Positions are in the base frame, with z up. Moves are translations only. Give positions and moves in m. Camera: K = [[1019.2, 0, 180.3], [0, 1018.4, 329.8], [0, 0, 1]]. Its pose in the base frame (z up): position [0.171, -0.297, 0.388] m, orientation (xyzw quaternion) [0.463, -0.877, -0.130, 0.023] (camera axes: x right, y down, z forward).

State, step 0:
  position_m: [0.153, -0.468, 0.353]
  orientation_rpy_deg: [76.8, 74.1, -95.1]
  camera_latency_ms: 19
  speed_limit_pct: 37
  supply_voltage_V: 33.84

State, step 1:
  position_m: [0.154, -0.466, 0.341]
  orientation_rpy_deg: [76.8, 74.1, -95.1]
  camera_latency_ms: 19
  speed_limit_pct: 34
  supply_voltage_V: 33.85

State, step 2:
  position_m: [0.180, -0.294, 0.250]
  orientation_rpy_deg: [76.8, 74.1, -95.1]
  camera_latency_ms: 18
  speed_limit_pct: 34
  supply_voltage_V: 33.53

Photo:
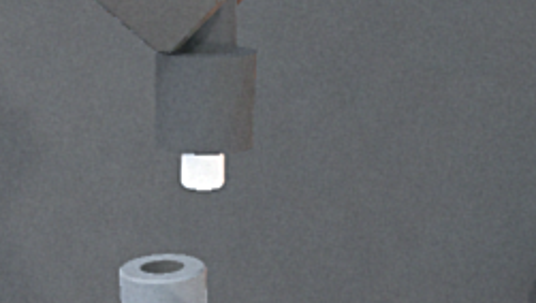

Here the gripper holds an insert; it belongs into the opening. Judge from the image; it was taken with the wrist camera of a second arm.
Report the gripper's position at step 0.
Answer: [0.153, -0.468, 0.353]

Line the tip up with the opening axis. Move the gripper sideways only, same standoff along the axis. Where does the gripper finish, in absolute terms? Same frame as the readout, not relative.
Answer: [0.184, -0.289, 0.249]
